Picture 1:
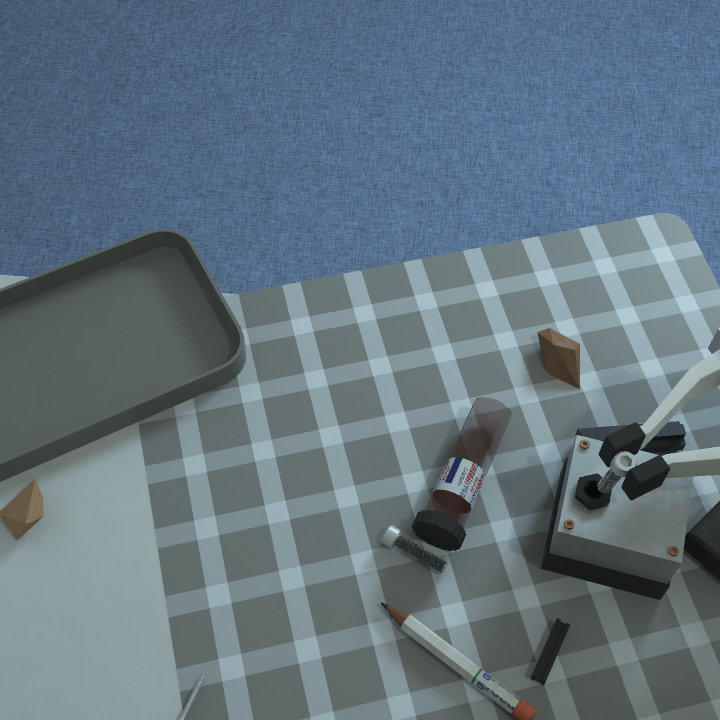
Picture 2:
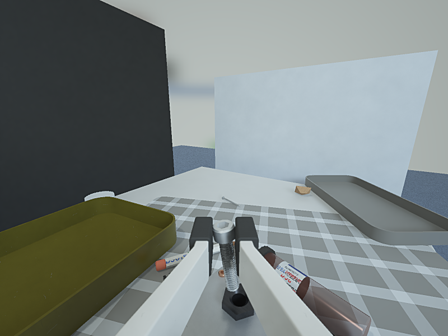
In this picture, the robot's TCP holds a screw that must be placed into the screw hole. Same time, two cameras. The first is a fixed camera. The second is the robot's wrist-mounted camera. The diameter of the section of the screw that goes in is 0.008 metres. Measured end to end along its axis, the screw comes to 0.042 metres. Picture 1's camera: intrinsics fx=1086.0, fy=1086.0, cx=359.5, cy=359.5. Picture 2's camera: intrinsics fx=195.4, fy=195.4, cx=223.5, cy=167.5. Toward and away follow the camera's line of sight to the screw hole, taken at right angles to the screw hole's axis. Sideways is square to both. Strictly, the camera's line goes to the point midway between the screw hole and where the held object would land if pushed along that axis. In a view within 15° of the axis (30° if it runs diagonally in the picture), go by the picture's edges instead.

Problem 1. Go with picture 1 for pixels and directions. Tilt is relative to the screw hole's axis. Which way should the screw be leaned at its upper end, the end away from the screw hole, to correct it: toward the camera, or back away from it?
Back away from it
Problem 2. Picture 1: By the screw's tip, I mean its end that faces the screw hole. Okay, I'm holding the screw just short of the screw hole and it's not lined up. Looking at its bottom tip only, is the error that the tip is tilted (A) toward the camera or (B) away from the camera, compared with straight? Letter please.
B
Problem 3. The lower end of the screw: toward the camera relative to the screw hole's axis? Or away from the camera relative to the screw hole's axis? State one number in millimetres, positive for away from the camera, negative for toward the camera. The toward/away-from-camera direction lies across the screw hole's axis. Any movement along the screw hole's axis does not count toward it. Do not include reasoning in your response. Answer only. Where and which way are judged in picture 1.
-1.1
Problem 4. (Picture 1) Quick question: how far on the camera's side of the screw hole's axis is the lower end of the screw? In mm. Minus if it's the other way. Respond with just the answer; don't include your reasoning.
1.1
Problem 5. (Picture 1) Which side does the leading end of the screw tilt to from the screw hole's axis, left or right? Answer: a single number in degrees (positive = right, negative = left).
-7
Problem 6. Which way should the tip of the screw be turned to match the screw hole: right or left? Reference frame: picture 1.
Right
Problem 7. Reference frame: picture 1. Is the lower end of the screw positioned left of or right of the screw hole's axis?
right
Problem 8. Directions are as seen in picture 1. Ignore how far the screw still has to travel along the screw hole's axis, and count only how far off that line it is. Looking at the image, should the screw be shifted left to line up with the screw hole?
Yes
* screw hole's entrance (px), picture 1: [594, 489]
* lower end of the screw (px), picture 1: [604, 486]
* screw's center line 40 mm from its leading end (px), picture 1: [625, 462]
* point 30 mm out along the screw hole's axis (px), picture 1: [604, 466]
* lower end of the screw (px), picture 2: [232, 286]
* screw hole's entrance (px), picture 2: [239, 297]
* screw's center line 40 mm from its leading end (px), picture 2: [223, 227]
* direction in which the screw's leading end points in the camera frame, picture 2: [0.14, 0.95, 0.26]
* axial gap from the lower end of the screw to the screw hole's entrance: 10.4 mm
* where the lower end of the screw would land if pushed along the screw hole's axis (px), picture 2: [232, 299]
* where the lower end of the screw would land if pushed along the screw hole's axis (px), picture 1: [600, 494]
